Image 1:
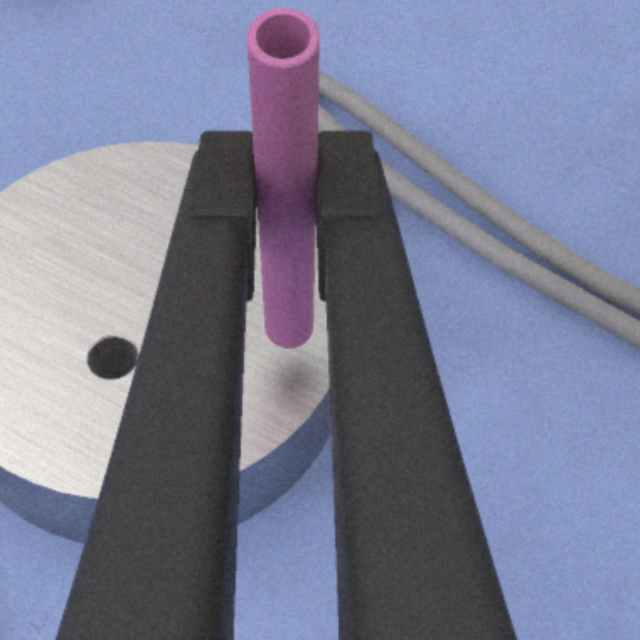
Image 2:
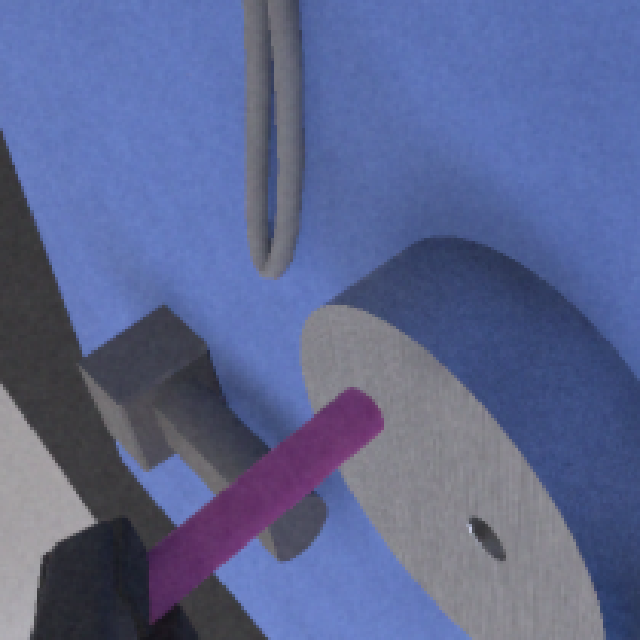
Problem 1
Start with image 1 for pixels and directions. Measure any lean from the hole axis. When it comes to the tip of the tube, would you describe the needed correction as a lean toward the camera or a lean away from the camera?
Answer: Toward

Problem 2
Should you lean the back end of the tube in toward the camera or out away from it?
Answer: away

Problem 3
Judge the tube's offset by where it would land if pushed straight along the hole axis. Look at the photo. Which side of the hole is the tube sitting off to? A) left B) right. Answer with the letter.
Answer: B

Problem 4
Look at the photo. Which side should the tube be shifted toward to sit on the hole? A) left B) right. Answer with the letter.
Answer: A

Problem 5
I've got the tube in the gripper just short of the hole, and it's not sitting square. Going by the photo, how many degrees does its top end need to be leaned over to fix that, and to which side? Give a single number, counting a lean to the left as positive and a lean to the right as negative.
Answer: -2°

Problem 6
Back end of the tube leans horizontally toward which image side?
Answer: Left
